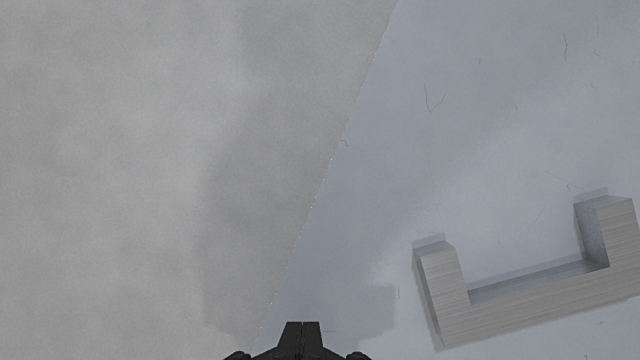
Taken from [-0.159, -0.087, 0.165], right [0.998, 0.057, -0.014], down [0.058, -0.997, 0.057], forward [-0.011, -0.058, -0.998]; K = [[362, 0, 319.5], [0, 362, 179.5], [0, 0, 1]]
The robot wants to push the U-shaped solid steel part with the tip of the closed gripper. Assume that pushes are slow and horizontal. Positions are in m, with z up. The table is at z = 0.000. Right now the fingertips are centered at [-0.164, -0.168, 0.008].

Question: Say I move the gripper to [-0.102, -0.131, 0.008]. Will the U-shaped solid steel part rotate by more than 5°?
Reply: Yes.

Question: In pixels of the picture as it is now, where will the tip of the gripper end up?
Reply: [449, 268]

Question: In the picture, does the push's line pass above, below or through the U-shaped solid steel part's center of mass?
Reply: Above it

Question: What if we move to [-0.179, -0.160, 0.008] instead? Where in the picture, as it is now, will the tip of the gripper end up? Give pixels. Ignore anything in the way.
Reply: [272, 322]

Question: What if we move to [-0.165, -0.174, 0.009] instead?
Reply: [300, 354]

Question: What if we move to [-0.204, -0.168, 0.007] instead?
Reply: [215, 335]

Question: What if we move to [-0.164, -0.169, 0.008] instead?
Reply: [302, 342]
